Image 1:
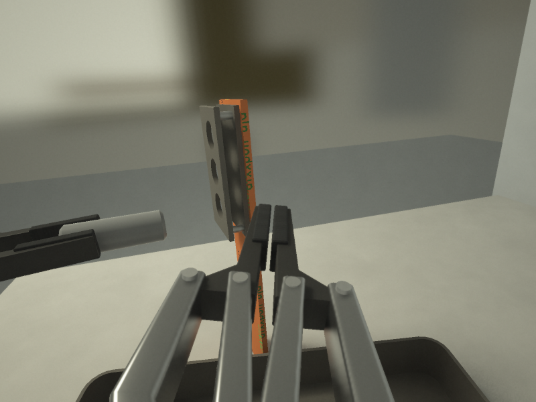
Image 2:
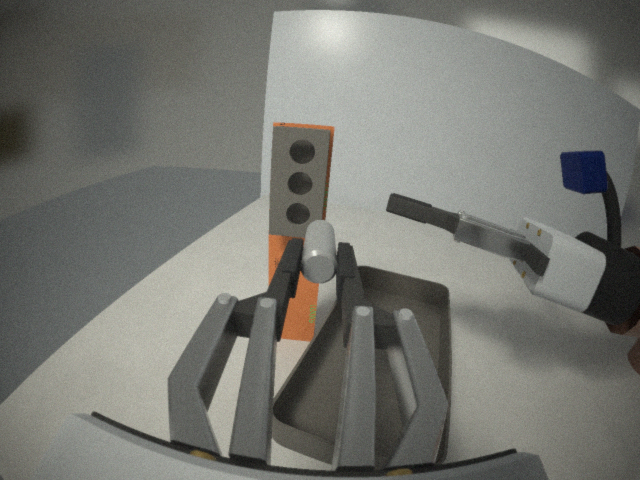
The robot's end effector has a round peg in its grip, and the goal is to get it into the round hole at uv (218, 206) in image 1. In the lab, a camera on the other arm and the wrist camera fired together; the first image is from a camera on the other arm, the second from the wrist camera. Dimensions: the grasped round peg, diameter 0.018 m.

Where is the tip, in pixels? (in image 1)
(164, 224)
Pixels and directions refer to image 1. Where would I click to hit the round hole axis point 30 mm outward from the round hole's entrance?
(173, 215)
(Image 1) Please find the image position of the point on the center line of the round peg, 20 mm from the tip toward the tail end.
(127, 231)
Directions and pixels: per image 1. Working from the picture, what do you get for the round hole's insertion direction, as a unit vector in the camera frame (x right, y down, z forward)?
[0.91, -0.19, 0.36]
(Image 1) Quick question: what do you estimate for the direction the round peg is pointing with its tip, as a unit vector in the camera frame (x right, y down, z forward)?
[0.91, -0.16, 0.38]
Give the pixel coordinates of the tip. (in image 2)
(320, 232)
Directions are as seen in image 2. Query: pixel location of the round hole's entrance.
(297, 214)
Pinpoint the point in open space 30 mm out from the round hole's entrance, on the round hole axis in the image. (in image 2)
(293, 228)
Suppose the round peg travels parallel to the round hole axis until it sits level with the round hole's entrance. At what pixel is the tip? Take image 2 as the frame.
(321, 214)
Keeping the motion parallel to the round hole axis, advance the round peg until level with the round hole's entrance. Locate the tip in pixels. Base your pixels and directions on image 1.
(225, 212)
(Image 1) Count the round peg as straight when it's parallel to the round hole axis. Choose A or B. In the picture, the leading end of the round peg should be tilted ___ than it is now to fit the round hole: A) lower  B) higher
B
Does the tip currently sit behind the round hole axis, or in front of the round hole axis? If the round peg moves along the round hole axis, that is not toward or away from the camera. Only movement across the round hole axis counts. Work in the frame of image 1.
in front
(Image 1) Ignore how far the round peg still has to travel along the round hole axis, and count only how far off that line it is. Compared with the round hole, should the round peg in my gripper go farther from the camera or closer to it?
It should go farther from the camera.
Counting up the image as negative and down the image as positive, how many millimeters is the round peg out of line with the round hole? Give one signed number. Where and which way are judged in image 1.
+4.6 mm
